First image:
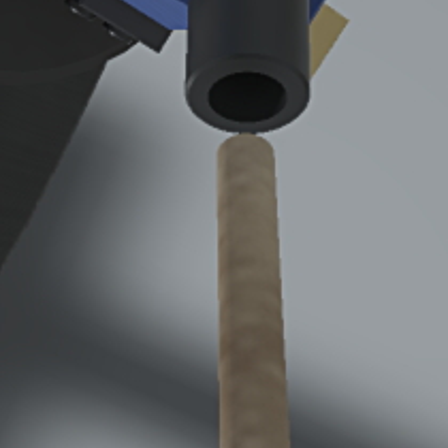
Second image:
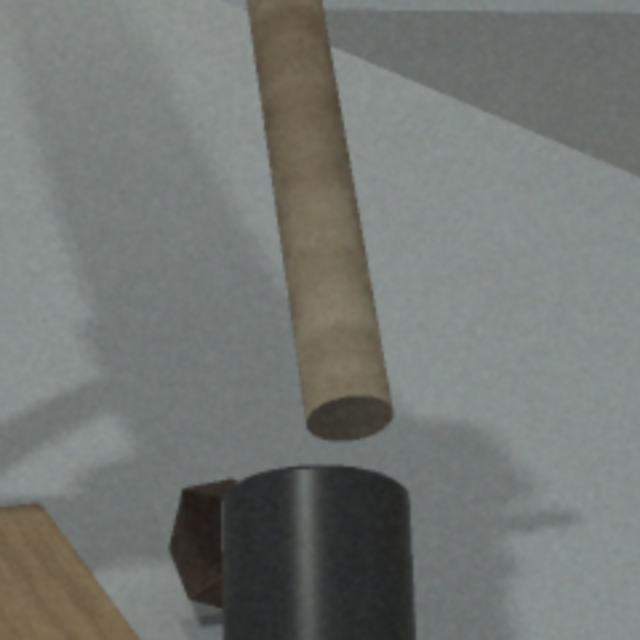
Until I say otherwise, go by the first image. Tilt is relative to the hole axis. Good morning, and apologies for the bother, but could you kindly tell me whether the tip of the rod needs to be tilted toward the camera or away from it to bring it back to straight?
Toward

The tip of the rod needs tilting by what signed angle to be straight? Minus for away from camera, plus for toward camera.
+10°

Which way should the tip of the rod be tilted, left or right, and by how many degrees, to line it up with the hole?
Right, 2 degrees

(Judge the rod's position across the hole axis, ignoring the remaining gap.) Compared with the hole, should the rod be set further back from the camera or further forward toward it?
Further forward
